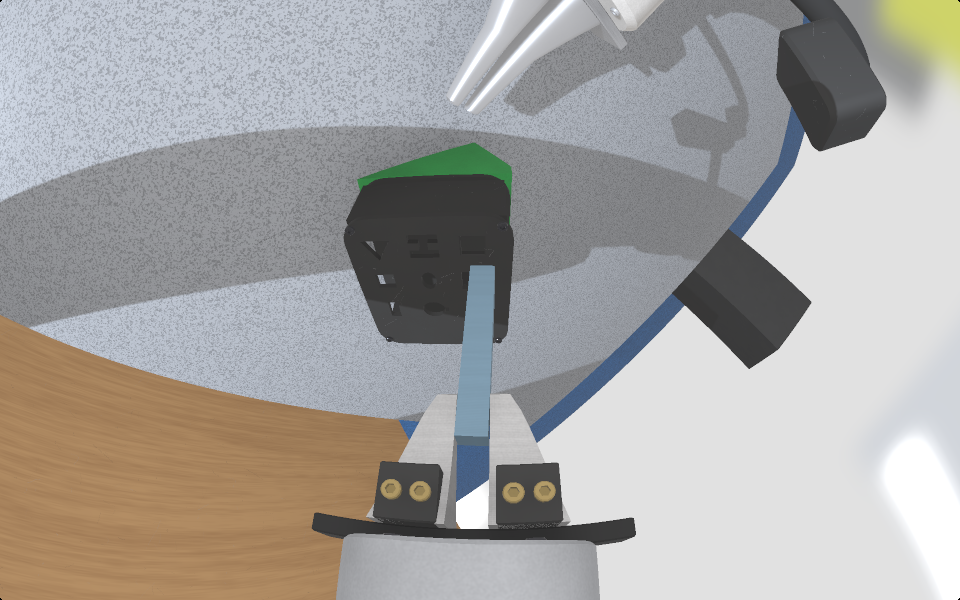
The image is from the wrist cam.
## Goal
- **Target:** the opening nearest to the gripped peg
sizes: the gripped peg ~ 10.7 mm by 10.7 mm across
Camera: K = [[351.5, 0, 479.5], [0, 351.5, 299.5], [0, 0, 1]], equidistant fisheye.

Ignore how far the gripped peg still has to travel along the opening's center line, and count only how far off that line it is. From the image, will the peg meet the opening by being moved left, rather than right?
Yes

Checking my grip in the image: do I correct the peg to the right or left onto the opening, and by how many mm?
Left, 5 mm

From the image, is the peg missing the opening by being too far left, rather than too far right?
No

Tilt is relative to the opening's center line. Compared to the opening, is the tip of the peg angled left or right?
Right.

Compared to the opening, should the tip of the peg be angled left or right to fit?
Left.

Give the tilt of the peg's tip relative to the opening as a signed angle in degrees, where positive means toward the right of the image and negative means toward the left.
+2°

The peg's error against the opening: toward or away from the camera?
Away

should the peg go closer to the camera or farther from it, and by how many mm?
closer to the camera, 4 mm
